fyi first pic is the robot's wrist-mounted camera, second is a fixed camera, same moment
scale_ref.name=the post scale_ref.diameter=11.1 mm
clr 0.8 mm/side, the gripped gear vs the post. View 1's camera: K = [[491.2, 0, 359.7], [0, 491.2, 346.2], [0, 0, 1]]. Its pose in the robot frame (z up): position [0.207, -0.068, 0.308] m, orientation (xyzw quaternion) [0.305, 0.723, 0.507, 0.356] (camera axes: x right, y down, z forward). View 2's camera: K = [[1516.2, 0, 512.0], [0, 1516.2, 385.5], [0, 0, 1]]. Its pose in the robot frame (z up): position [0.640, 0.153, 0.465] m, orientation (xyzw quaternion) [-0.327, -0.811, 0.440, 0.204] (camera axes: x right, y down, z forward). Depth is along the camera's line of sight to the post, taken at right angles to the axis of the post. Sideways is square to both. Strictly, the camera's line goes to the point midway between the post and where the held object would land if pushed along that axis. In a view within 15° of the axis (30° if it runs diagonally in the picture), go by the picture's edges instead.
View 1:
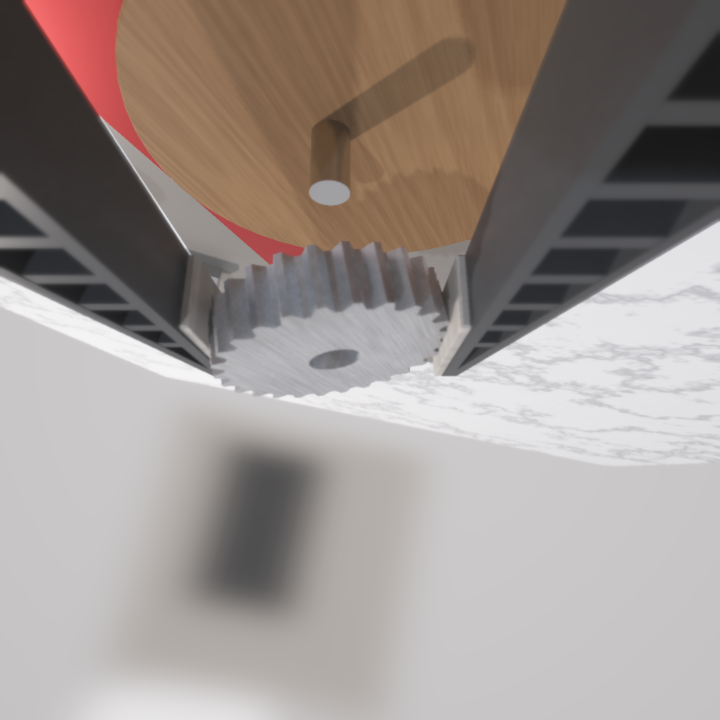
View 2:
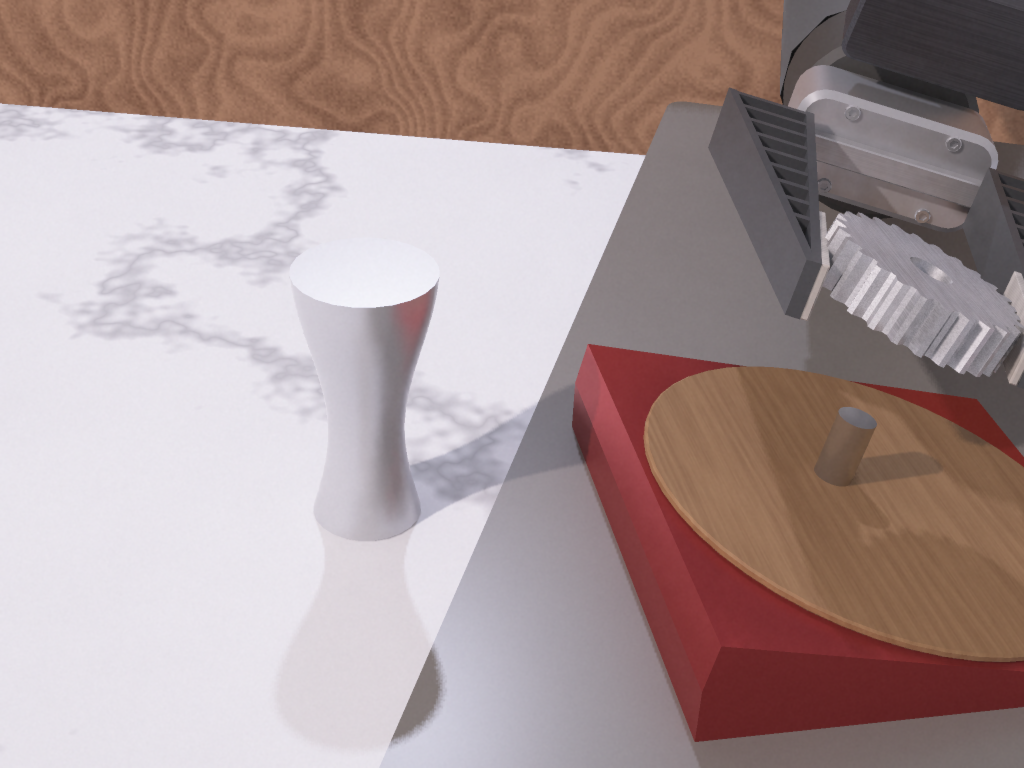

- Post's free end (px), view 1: (329, 193)
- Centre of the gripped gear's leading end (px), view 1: (326, 308)
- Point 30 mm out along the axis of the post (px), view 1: (327, 296)
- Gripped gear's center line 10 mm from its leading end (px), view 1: (332, 345)
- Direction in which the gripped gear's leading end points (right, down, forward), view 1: [-0.18, -0.91, 0.36]
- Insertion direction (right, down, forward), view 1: [0.00, -0.95, 0.31]
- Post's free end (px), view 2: (857, 417)
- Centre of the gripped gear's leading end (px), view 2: (902, 313)
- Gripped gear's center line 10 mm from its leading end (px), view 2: (923, 282)
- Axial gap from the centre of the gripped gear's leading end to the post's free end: 33 mm
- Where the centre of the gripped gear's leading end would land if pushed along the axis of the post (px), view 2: (856, 417)
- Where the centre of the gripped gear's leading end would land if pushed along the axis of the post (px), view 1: (328, 193)
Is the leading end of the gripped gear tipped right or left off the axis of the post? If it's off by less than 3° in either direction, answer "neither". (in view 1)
Left
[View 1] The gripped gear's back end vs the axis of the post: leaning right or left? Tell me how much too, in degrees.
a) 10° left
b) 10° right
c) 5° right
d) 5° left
b
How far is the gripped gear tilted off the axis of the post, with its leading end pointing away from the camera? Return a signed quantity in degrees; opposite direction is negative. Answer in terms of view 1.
+4
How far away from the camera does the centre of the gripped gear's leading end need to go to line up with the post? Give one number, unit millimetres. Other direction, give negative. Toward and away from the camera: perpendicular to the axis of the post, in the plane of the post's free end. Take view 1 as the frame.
0
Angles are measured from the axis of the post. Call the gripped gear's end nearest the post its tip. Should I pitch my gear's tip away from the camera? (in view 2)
Yes.
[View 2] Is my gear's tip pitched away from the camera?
No.
